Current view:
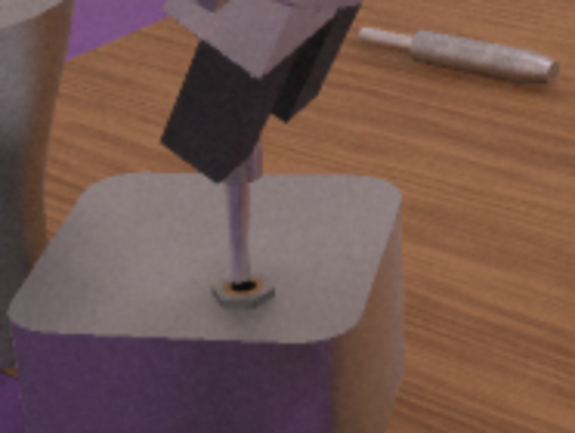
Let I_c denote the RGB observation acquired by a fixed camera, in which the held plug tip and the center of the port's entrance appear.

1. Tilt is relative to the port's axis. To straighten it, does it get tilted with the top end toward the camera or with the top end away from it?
Top toward
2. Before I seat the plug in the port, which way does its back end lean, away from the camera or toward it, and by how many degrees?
Away from the camera, by 6.1 degrees.
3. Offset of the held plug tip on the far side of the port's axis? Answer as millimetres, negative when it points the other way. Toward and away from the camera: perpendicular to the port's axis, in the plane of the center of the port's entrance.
+1.3
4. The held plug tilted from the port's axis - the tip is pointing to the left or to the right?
left
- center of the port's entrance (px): (243, 286)
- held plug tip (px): (238, 281)
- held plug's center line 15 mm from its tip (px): (237, 194)
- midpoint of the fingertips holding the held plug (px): (237, 125)
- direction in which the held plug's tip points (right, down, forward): [0.06, 0.89, 0.44]
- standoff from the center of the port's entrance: 0.3 mm
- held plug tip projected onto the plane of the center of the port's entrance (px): (239, 283)
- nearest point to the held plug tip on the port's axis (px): (242, 284)
